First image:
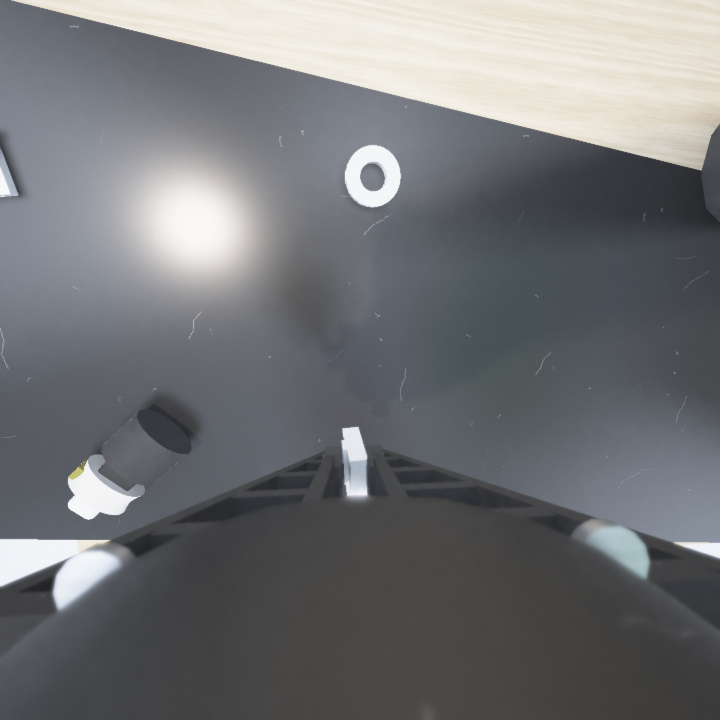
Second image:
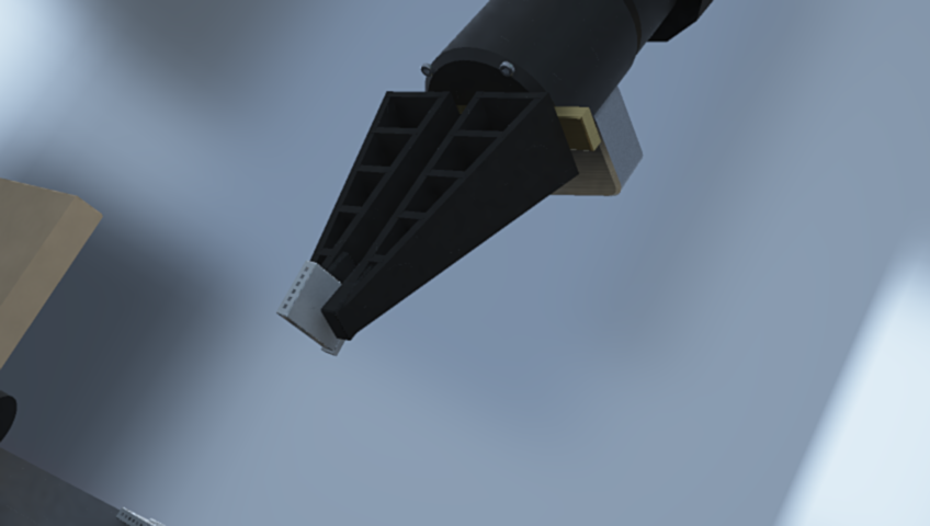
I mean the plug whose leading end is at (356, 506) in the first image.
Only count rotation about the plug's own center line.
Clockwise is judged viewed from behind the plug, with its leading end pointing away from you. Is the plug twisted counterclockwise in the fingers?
Yes
